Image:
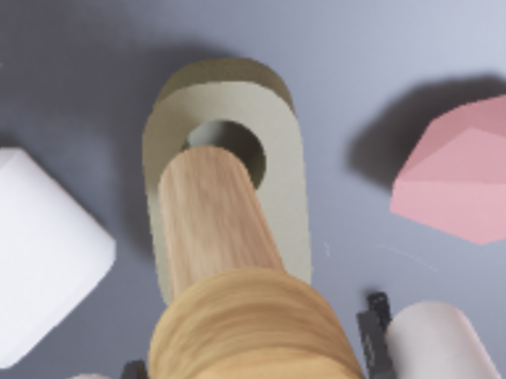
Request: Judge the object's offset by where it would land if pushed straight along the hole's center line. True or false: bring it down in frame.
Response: False

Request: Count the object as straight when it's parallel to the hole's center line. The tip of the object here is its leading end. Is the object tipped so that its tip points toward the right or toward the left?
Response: Its tip points toward the left.

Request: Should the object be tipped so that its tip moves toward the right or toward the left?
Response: Its tip should move toward the right.

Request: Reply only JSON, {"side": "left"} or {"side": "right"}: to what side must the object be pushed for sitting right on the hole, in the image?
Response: {"side": "right"}

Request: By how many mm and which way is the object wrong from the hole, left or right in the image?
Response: 2.9 mm left

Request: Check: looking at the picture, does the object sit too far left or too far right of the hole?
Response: Too far left

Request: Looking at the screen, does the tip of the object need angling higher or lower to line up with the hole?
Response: Lower

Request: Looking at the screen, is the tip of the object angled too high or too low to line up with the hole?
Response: Too high
